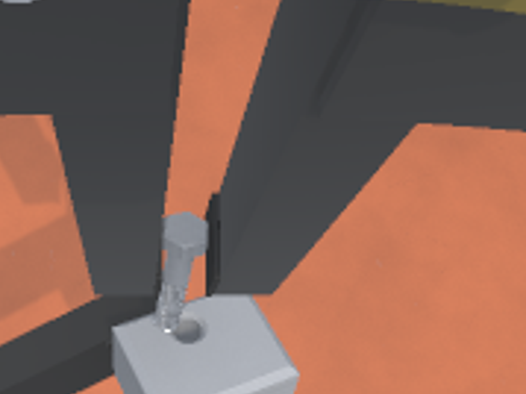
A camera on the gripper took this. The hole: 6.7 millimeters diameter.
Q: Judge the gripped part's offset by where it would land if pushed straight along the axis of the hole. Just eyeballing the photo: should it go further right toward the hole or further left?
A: It should go further right.
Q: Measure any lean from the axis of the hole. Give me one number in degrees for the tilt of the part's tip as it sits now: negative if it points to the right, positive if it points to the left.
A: +5°
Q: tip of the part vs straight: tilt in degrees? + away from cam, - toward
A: -3°
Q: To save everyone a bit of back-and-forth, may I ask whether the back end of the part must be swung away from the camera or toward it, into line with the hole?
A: Toward
